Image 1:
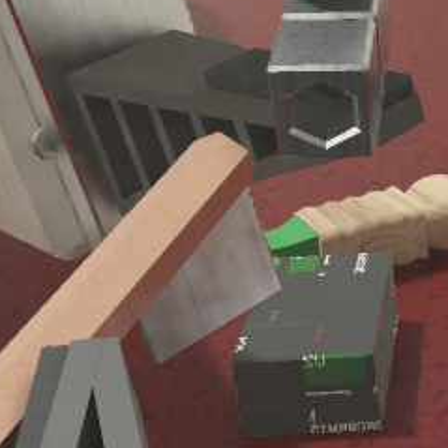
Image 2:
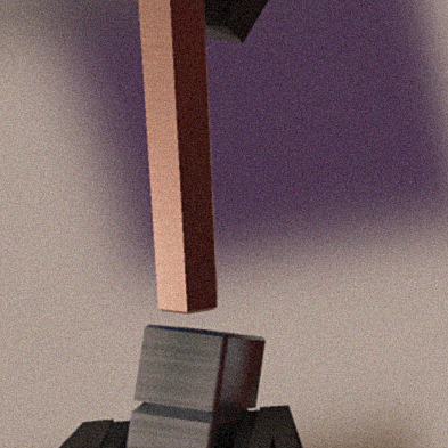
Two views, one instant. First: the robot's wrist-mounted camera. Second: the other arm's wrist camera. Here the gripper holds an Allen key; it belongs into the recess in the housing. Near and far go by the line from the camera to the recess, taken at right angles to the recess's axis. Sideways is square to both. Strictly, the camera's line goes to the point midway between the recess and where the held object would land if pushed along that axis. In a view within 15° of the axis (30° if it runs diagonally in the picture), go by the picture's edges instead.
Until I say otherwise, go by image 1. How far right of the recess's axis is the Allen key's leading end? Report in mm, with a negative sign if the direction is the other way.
-7.4
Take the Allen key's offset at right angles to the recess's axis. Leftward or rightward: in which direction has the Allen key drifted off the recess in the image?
Leftward
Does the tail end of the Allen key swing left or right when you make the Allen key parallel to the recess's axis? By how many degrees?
Right, 17.8°
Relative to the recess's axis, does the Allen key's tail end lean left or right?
Left
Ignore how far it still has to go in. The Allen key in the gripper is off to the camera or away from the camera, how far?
Away from the camera, 5.5 mm.
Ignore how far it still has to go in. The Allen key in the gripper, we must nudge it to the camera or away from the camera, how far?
To the camera, 5.5 mm.
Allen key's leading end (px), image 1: (226, 157)
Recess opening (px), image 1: (322, 114)
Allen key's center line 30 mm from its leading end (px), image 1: (26, 387)
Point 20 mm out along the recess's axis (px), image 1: (293, 257)
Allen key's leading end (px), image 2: (189, 307)
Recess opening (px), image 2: (208, 330)
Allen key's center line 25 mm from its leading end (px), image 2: (175, 54)
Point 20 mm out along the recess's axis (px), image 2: (233, 160)
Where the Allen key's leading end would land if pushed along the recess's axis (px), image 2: (186, 329)
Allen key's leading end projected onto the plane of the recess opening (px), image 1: (230, 142)
